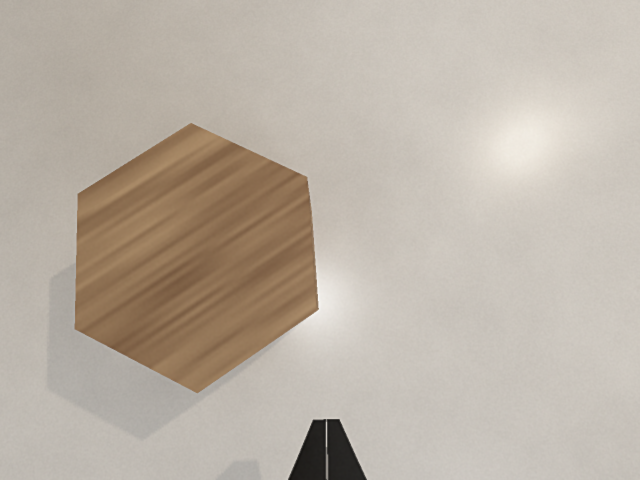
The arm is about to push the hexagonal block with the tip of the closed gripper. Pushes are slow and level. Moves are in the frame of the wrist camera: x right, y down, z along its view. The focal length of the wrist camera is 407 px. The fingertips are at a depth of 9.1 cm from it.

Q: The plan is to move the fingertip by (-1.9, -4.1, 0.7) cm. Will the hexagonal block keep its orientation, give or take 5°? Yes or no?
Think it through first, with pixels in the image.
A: The push goes from (326, 446) to (248, 260).
In the image, it goes mostly up.
The center of mass is at (214, 259). Projected to the push's height, it's at (200, 253).
The push's line passes right of the center of mass.
Pushing up, right of the center of mass, turns it counterclockwise.
Answer: No

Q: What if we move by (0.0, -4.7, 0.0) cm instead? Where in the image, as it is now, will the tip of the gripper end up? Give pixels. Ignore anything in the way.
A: (326, 238)
